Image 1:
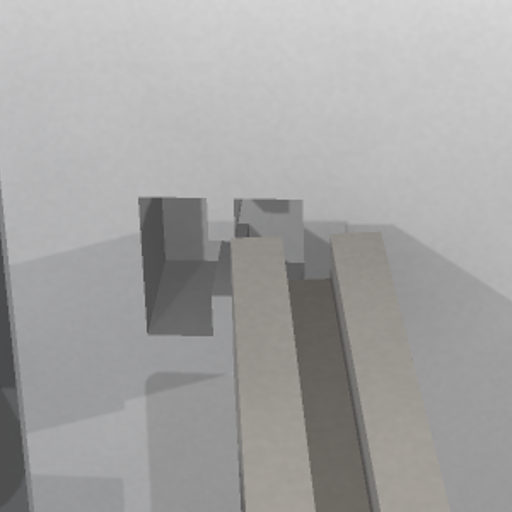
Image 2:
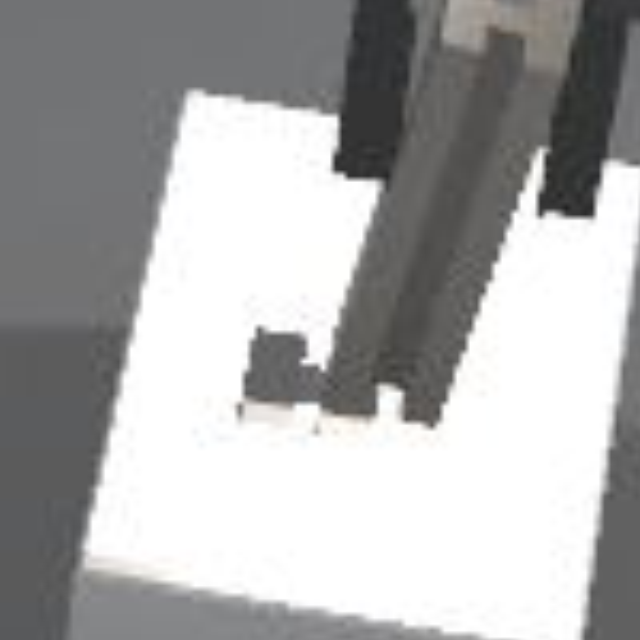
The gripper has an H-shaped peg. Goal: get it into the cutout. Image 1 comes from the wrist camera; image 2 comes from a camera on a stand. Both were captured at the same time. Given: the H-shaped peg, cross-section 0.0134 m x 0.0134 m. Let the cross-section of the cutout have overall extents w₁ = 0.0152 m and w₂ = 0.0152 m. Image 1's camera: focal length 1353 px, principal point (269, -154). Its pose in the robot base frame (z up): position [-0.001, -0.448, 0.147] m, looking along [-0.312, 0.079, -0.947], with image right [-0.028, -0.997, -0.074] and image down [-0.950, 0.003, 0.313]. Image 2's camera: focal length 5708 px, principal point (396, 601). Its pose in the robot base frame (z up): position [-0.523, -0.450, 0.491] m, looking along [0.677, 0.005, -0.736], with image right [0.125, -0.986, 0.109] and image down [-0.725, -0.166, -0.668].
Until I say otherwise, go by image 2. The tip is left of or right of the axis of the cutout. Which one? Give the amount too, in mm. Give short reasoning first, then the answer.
Tip at (386, 372), cutout at (311, 384)
Gap along the axis ≈ 4.0 mm
Pushed straight in, it lands at (382, 398)
Its miss has a component of 71.9 px right
Scale that way ≈ 9.0 px/mm
Offset = 71.9 / 9.0 = 8.0 mm
So: right, 8.0 mm
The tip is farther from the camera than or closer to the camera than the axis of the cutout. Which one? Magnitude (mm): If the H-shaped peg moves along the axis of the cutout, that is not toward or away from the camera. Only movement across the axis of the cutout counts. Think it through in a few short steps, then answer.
Image 2: tip at (386, 372), cutout at (311, 384)
Image 1: tip at (306, 300), cutout at (223, 268)
Let g be the gap along the axis, d the offset away from image 2's camera, and s the offset to the right in image 2
s ≈ 8.0 mm
In image 2 it looks 2.5 mm out along the axis: 0.7 g + 0.71 d - 0.01 s = 2.5
In image 1 it looks 1.4 mm out along the axis: 0.59 g - 0.79 d - 0.17 s = 1.4
Solving: g = 4.1 mm, d = -0.4 mm
So: closer, 0.4 mm
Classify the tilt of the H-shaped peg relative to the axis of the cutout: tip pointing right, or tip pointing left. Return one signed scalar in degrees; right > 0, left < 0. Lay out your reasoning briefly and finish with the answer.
Tip at (386, 372)
50 mm back along its center line: (502, 42)
If it were straight, that would be at (438, 37)
The difference has a component of 64.2 px right
At about 9.6 px/mm, that's 64.2 / 9.6 = 6.7 mm
Its rear end leans asin(6.7 / 50) = 8° that way, so its tip points left
So: -8
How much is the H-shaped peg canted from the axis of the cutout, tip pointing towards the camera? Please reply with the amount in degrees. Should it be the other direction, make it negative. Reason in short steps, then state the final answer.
If it were straight, the H-shaped peg would be seen about 45° from end-on
It's seen about 47° from end-on
Its rear end leans 47 - 45 = 2° farther from the camera, so its tip points closer to the camera
So: 2
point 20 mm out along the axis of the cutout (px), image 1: (196, 421)
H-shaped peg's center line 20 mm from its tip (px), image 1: (328, 457)
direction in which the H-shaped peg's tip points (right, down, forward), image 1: [-0.06, -0.28, 0.96]
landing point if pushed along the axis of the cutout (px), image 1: (308, 272)
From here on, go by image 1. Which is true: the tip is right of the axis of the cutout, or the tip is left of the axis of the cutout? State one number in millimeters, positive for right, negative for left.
7.9
